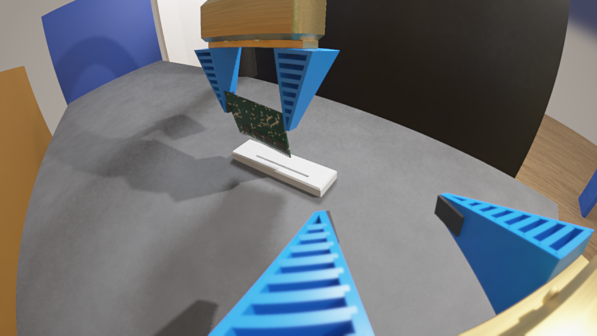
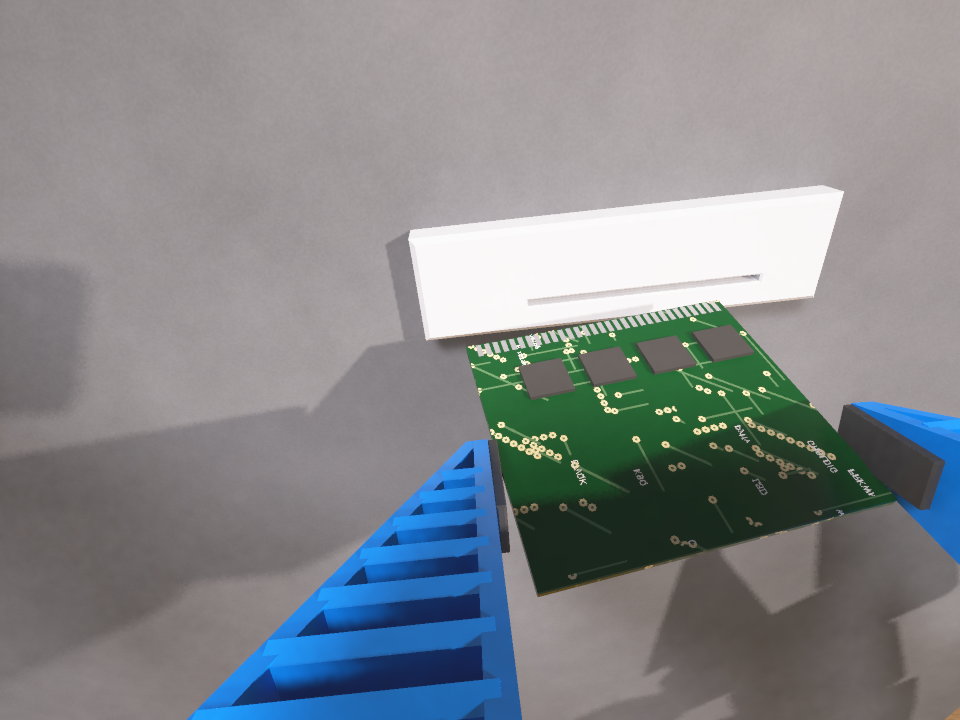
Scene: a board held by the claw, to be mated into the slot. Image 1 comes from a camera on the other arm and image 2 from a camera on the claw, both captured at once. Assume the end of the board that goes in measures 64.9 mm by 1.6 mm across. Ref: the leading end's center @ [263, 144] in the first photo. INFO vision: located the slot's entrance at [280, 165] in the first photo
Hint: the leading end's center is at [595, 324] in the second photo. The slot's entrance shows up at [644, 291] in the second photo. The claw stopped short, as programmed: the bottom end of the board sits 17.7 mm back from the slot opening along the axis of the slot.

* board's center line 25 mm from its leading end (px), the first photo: [258, 126]
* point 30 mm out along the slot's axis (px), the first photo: [276, 138]
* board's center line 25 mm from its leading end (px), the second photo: [642, 403]
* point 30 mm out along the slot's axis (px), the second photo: [692, 343]
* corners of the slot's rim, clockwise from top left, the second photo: [530, 300], [758, 275], [756, 281], [531, 306]
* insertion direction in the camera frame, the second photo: [-0.06, -0.51, 0.86]
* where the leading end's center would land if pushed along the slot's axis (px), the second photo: [578, 295]
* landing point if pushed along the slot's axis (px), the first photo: [266, 158]

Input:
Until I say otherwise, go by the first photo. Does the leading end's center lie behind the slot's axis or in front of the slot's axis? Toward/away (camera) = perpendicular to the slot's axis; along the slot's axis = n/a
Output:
behind

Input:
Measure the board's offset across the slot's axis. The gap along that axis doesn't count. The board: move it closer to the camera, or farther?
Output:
Closer

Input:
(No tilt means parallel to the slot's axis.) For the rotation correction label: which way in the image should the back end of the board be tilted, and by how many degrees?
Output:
Right, 5°

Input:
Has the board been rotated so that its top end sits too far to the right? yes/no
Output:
no

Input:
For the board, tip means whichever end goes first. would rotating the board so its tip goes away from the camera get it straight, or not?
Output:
no

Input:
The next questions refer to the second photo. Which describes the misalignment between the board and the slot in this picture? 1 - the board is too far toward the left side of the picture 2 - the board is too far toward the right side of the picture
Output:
1

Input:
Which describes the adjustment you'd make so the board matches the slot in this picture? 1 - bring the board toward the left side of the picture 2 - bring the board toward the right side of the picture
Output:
2
